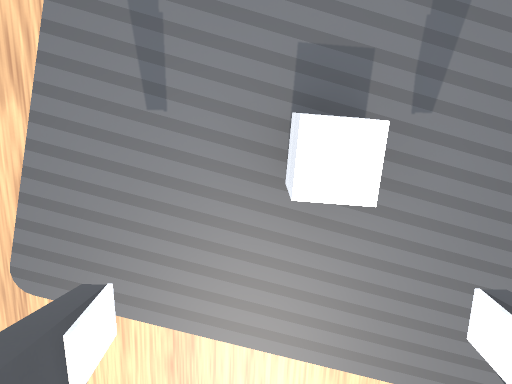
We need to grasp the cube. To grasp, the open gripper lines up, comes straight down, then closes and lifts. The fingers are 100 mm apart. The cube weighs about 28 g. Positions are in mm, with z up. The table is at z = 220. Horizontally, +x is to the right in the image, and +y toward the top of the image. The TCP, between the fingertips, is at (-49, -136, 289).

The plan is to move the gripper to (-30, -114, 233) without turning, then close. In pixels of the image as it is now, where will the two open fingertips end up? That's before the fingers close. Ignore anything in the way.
(207, 188) and (445, 190)

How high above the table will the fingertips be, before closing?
13 mm

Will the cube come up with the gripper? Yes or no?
Yes

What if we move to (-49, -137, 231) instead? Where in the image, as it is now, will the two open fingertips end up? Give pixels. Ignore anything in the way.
(166, 240) and (394, 242)

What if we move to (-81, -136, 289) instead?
(0, 308) and (353, 313)

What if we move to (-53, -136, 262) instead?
(133, 267) and (413, 270)

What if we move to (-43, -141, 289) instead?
(138, 323) and (489, 328)
